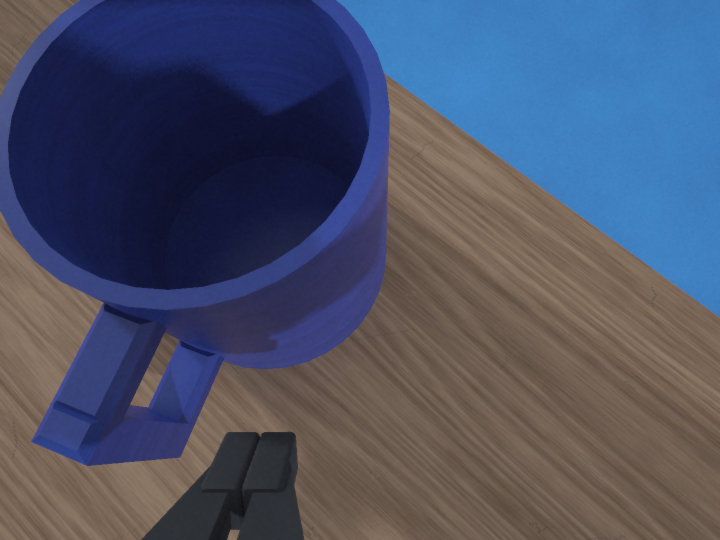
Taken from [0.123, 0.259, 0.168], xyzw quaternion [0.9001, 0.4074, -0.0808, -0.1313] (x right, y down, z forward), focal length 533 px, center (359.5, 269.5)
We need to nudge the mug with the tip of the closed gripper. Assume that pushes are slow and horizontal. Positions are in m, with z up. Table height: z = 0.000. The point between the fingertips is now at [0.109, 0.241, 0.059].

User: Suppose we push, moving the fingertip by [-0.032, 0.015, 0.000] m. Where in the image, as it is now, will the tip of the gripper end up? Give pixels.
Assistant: [226, 282]

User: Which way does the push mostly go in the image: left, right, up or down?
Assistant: up

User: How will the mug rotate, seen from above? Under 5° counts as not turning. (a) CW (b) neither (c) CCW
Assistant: b

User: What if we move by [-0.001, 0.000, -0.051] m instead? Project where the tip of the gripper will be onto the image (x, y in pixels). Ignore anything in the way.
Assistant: [297, 443]

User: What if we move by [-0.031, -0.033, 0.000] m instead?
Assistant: [35, 441]
